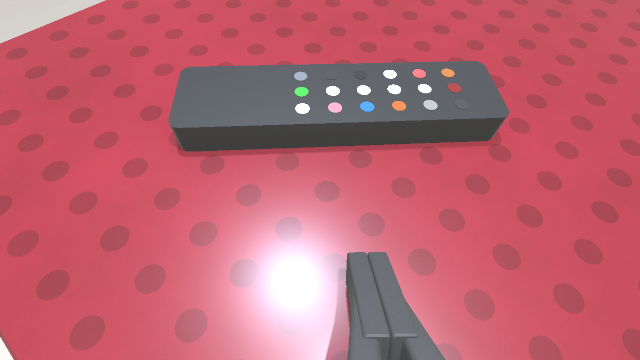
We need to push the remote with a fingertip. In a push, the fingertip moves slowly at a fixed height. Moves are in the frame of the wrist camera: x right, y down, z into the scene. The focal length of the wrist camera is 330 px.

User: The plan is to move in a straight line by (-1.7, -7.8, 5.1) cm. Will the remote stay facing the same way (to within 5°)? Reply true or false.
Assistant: false
